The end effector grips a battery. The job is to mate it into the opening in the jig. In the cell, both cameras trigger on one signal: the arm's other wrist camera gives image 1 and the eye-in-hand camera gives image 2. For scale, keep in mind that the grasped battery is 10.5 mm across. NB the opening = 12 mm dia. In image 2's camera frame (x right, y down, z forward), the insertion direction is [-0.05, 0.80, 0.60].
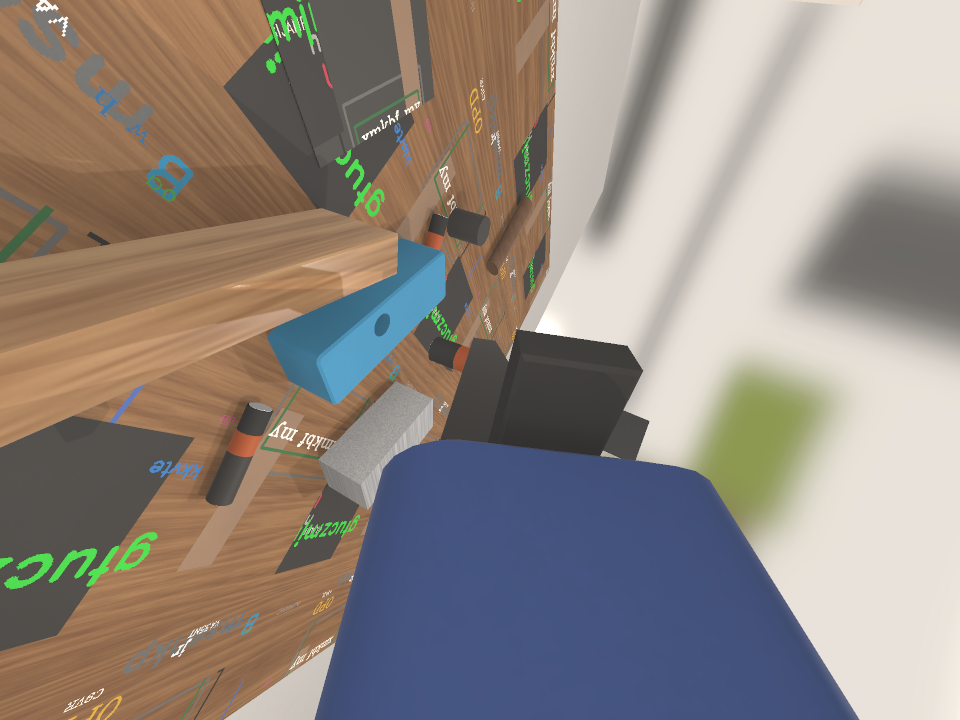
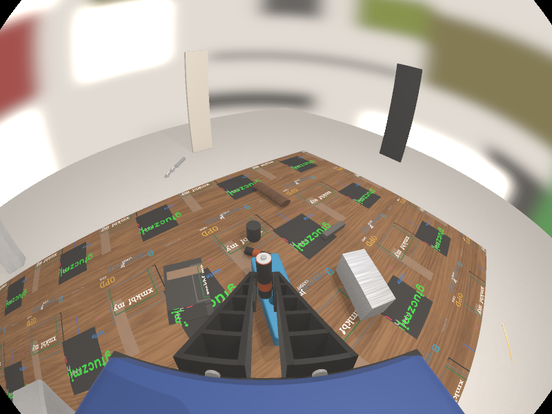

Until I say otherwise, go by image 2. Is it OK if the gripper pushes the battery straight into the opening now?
Not yet. Tilt the battery's back end 2° closer to the camera, pivoting on its tip. Move the battery 0.83 cm right and 1.41 cm farther from the camera. Then guide it straight in.
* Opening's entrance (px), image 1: (382, 324)
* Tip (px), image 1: (434, 348)
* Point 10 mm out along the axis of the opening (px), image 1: (399, 332)
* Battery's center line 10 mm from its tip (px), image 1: (455, 356)
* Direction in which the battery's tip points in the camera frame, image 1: [-0.90, -0.33, 0.27]
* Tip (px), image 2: (265, 293)
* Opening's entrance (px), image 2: (274, 299)
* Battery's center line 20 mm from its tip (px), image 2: (264, 279)
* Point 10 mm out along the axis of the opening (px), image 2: (275, 295)
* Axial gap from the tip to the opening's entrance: 3.73 cm
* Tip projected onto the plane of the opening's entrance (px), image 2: (265, 312)
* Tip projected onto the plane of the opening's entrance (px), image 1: (363, 318)
